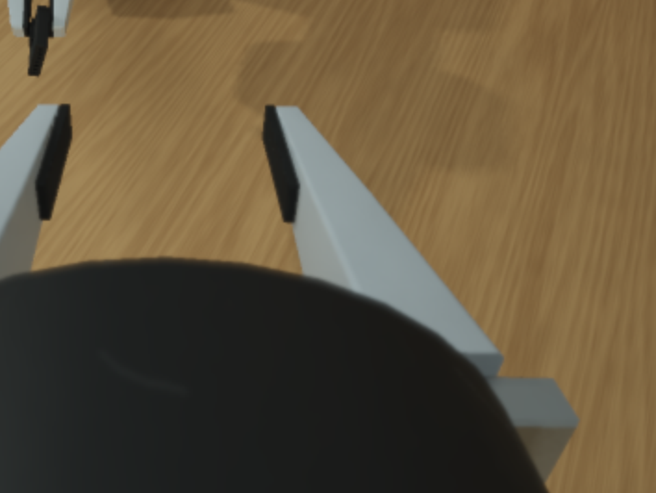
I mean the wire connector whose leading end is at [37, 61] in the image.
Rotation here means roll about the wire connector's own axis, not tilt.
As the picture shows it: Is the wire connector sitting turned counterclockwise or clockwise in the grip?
clockwise

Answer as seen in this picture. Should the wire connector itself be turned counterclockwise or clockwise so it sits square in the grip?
counterclockwise

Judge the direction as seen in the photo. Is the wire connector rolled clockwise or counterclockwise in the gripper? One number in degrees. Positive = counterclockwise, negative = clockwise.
-13.4

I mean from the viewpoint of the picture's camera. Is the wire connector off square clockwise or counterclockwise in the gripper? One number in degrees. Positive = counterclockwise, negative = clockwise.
-13.4
